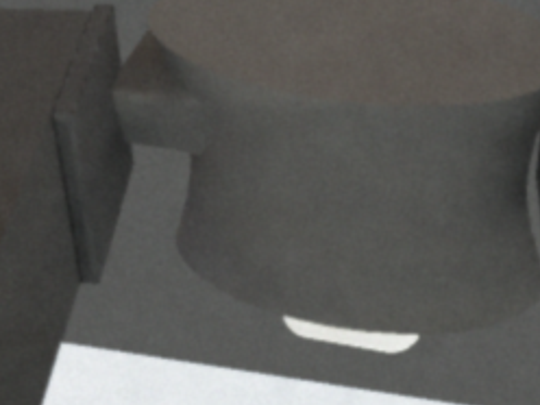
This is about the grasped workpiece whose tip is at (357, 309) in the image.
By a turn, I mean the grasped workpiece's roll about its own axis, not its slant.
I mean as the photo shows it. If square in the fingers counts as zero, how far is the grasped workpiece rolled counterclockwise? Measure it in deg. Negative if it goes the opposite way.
-12
